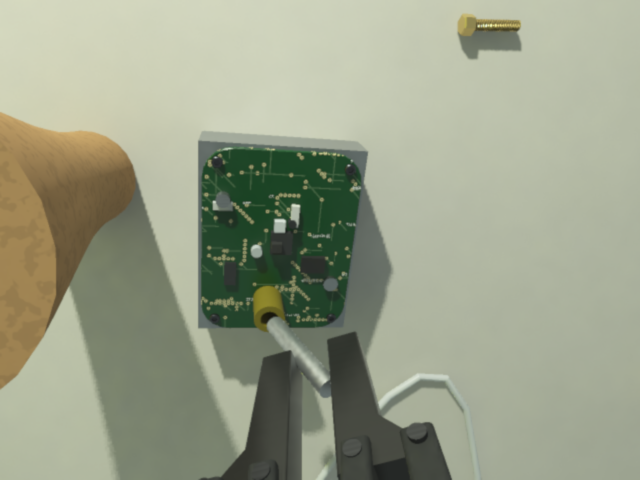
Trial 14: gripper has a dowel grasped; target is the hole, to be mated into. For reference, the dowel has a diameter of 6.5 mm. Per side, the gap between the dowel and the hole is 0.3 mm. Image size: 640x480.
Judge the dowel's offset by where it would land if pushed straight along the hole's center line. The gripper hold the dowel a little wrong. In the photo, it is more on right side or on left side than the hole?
Right side
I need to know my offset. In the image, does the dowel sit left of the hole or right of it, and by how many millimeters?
Right of it, 1.8 mm
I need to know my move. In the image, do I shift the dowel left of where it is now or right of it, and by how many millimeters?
Left of it, 1.8 mm
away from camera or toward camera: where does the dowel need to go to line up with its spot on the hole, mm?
away from camera, 2.8 mm
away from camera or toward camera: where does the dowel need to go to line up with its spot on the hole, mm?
away from camera, 2.8 mm
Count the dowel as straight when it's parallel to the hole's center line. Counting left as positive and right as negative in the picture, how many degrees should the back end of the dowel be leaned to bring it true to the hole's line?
21°
